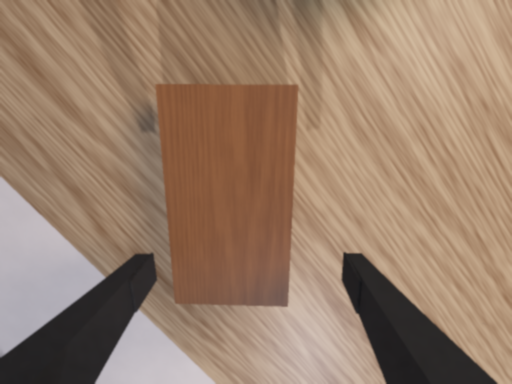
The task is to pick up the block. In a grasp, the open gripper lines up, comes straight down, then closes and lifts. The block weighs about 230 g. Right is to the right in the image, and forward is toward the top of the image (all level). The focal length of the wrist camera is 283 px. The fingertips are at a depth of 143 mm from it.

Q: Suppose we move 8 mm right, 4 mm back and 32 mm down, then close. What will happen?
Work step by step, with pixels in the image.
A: Open fingertips: (188, 244) and (341, 243)
Their height above the table: 29 mm
Way in: a finger hits the block at (174, 250).
Answer: A finger hits the block on the way in.

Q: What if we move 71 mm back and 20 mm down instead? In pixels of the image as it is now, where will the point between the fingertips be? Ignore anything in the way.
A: (250, 346)

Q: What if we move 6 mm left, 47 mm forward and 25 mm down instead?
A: (238, 163)

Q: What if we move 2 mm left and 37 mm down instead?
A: (248, 234)

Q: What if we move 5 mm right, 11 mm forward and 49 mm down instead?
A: (259, 211)
